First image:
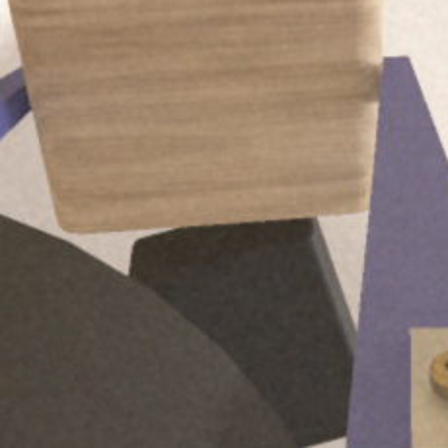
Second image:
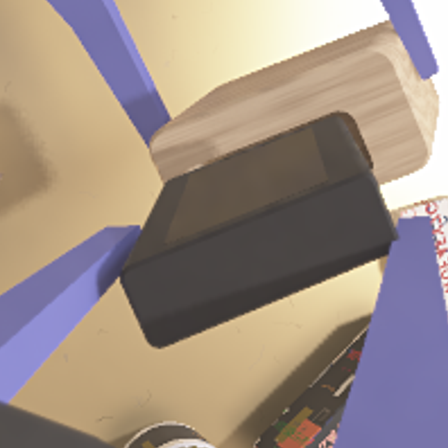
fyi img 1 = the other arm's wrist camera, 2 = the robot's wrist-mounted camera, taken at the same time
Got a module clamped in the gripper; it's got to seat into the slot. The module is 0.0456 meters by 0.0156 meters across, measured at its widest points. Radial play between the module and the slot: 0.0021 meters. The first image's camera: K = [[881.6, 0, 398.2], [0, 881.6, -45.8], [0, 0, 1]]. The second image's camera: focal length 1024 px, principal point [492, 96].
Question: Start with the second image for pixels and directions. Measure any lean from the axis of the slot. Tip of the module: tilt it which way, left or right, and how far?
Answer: 12° to the right
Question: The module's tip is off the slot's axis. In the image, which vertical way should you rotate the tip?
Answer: Up
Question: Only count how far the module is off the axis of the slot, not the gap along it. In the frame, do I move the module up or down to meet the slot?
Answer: down
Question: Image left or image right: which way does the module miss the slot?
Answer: Image right
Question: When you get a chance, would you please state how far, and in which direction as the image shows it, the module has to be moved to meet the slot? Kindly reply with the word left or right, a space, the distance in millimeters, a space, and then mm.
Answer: left 1.1 mm
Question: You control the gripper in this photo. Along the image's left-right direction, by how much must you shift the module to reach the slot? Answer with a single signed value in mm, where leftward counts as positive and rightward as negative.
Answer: +1.1 mm
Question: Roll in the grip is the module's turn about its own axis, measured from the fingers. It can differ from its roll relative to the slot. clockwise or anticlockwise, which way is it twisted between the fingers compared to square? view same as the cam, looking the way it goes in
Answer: anticlockwise
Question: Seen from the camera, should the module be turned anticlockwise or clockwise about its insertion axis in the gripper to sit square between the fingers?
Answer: Clockwise
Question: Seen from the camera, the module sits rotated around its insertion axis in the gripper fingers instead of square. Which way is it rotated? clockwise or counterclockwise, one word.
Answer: counterclockwise
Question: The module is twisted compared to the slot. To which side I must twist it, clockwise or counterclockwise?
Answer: Counterclockwise
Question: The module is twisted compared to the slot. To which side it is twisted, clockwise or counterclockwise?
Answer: Clockwise
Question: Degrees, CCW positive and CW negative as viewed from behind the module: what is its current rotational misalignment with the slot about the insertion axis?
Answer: -2°
